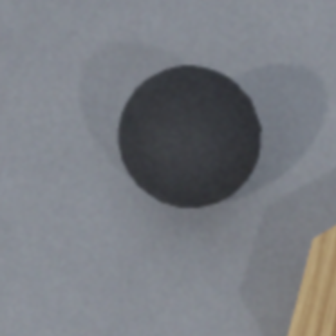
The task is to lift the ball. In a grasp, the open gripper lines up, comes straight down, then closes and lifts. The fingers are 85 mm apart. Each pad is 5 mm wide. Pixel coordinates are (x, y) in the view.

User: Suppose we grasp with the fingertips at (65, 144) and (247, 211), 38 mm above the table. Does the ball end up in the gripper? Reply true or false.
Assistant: false
